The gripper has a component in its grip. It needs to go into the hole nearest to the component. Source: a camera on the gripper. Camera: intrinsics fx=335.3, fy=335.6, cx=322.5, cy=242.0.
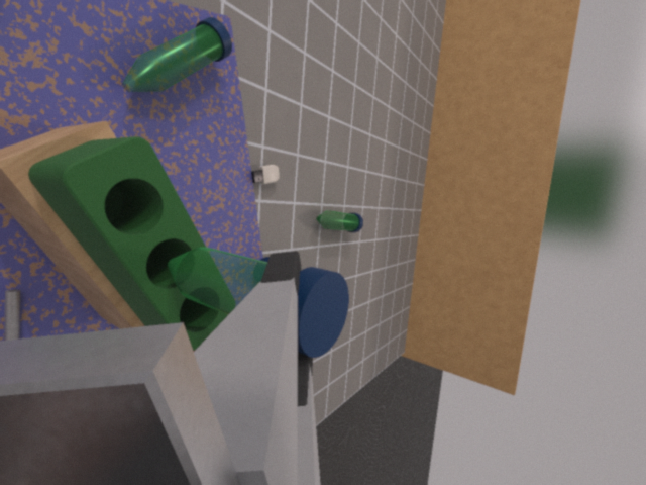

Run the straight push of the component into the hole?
Yes. It's lined up and straight, so push it straight in.
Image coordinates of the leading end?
(173, 264)
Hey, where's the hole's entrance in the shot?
(171, 263)
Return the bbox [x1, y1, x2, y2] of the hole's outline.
[146, 238, 194, 288]
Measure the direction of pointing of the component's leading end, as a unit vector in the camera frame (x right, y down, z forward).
[-0.82, -0.15, 0.56]
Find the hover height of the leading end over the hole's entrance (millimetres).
2 mm
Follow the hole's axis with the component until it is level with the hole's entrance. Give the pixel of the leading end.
(171, 263)
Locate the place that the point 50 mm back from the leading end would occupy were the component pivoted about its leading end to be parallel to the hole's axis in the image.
(238, 285)
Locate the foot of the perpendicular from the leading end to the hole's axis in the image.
(173, 264)
